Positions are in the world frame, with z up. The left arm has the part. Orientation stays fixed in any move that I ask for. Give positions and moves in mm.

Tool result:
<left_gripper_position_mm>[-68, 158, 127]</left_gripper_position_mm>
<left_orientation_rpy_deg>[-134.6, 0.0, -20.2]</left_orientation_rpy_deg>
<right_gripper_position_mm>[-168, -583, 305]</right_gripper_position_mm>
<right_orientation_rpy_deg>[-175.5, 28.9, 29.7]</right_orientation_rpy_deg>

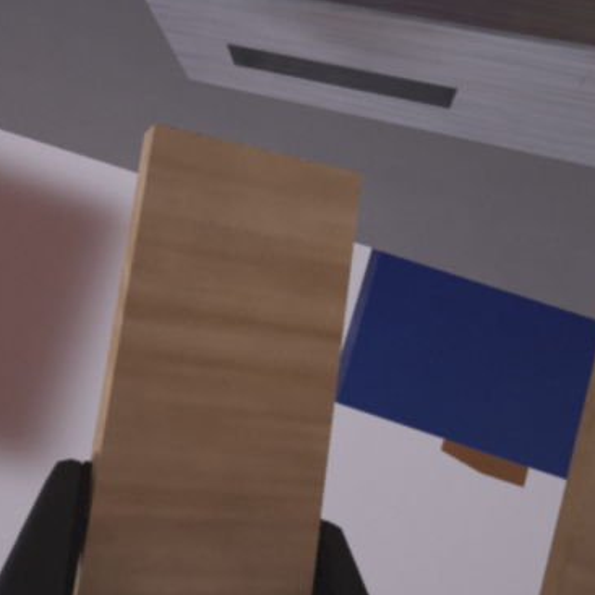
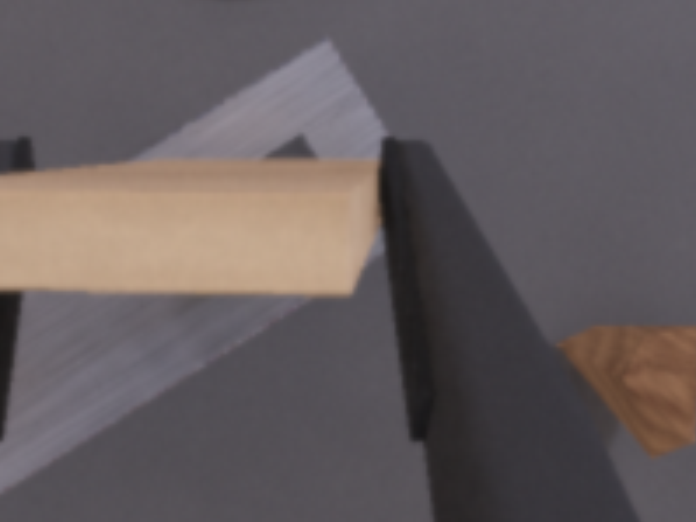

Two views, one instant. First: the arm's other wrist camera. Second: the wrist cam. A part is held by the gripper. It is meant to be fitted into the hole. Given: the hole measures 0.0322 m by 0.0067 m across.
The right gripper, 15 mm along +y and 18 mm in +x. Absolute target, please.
[-150, -568, 305]

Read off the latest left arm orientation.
[-134.6, 0.0, -20.2]

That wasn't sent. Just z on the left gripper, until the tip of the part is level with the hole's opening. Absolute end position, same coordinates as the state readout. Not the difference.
[-68, 158, 113]
